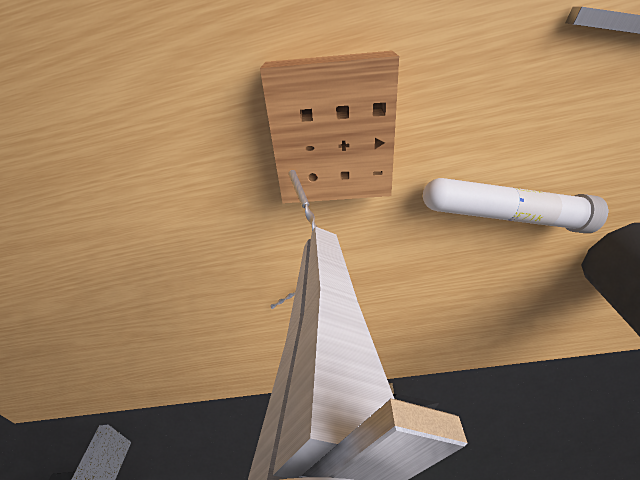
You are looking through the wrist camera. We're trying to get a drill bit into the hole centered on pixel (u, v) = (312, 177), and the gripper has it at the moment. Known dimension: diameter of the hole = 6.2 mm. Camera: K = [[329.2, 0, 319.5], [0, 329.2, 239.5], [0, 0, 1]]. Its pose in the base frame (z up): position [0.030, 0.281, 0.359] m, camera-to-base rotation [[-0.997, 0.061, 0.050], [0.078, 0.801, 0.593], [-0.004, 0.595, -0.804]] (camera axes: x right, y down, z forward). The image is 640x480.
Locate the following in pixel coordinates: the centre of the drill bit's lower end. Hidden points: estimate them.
(291,172)
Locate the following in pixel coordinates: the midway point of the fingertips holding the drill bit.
(320,238)
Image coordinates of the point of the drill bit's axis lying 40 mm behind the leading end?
(311,219)
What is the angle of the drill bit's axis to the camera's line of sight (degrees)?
48°
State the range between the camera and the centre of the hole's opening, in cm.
23.3 cm
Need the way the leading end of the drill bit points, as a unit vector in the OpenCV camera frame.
[-0.34, -0.81, 0.49]
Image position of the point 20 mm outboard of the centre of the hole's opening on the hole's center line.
(312,191)
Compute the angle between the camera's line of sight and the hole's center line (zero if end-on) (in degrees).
26°
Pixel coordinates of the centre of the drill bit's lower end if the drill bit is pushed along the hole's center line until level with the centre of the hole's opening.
(292,165)
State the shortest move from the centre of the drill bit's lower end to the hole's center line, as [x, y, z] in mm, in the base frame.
[-12.7, 9.8, 0.0]
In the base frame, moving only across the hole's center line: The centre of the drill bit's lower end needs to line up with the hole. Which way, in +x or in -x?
-x
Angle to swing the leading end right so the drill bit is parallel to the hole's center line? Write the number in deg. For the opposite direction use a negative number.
+23
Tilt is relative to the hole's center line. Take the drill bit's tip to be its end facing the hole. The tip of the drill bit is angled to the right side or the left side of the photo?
It is angled to the left side.
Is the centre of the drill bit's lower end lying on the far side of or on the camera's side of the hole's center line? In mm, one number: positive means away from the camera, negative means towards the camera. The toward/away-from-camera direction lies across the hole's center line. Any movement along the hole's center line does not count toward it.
-7
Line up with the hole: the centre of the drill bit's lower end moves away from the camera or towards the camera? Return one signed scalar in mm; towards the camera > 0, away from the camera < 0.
-7
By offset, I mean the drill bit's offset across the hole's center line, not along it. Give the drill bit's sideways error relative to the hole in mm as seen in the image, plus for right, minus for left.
-14 mm
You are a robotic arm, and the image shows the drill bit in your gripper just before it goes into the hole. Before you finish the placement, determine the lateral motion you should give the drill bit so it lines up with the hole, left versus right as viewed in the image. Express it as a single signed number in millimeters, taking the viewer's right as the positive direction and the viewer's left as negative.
+14 mm
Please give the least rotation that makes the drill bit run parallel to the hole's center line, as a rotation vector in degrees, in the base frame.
[23, 19, 0]
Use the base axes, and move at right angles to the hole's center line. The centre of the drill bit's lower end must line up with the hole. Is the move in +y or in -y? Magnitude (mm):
+y, 10 mm
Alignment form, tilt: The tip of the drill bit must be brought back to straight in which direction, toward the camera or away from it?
The tip must be brought back 20° away from the camera.
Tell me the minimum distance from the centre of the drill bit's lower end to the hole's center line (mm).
16 mm
